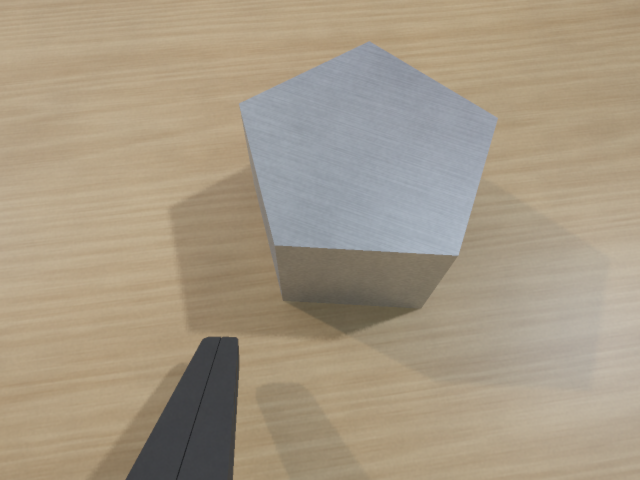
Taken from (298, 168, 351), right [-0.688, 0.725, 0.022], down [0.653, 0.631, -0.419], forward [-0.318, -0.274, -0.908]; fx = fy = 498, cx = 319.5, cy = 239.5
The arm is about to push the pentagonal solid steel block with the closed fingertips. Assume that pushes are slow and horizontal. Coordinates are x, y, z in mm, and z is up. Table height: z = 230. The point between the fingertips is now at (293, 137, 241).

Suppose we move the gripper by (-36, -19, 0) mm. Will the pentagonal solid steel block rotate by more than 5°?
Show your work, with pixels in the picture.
The push goes from (222, 346) to (277, 193).
In the picture, it goes mostly up.
The center of mass is at (360, 187). Projected to the push's height, it's at (357, 199).
The push's line passes left of the center of mass.
Pushing up, left of the center of mass, turns it clockwise.
Answer: Yes.
